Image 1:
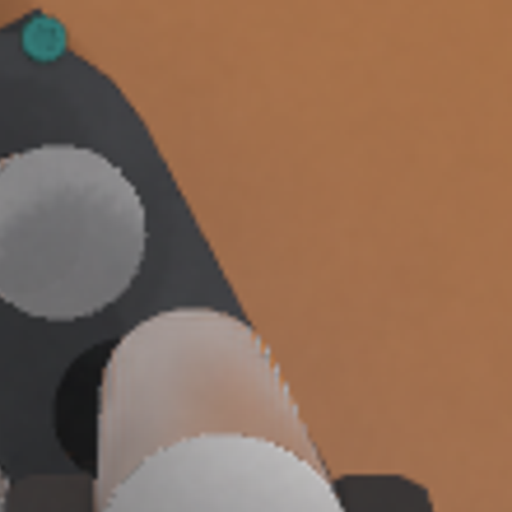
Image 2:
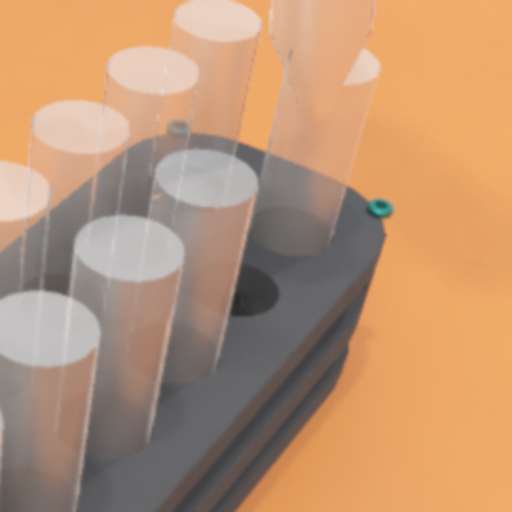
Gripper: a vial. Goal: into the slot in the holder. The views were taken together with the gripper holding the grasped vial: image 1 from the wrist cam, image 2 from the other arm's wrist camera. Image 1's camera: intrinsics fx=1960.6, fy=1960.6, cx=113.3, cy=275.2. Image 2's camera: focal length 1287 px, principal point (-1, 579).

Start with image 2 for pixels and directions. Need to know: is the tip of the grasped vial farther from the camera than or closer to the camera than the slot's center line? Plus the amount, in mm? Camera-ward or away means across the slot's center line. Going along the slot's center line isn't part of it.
Farther, 4.3 mm
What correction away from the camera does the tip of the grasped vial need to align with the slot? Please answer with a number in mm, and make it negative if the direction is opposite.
-4.3
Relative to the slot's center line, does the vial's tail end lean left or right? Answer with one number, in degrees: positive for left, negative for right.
9
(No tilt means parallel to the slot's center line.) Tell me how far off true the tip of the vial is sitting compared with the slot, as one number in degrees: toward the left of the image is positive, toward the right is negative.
-9°
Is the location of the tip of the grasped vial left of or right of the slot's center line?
Right
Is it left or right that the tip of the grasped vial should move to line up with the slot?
Left
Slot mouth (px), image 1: (127, 411)
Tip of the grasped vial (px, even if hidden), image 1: (185, 368)
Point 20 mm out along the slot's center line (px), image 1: (154, 433)
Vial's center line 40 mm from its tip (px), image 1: (206, 474)
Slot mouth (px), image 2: (234, 288)
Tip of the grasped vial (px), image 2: (313, 115)
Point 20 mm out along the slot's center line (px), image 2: (257, 191)
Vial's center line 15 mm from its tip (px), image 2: (321, 22)
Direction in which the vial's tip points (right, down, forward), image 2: [0.10, 0.69, 0.72]
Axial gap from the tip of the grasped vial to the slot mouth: 32.9 mm
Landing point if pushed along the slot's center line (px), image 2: (271, 281)
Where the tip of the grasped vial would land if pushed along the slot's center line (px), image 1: (136, 342)
